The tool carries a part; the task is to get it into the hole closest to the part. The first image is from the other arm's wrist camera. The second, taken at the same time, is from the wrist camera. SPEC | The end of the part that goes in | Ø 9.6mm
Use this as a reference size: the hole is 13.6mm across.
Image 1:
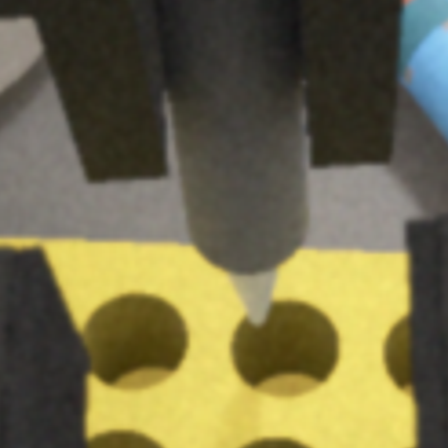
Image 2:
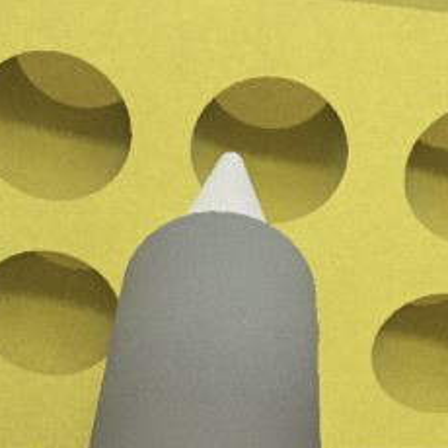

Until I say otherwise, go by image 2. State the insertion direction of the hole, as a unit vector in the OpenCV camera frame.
[0.00, -0.59, 0.81]
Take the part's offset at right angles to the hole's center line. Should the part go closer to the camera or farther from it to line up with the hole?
Farther
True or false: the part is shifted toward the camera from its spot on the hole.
True
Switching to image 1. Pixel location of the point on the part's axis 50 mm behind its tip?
[233, 69]
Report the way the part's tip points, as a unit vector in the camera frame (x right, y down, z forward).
[0.01, 0.49, 0.87]
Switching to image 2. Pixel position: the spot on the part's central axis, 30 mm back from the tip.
[213, 363]
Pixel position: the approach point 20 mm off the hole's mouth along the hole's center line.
[265, 266]
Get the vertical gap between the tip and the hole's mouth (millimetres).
5.4 mm
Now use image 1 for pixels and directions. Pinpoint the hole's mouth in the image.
[285, 347]
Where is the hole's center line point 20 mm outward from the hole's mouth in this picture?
[279, 264]
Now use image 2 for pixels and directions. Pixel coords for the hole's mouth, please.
[269, 152]
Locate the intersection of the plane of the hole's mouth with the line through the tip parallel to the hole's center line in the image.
[233, 136]
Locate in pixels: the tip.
[230, 163]
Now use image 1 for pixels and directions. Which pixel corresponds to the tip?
[257, 317]
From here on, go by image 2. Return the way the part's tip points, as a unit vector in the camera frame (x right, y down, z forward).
[0.00, -0.59, 0.81]
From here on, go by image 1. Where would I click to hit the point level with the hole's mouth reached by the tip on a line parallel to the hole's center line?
[259, 338]
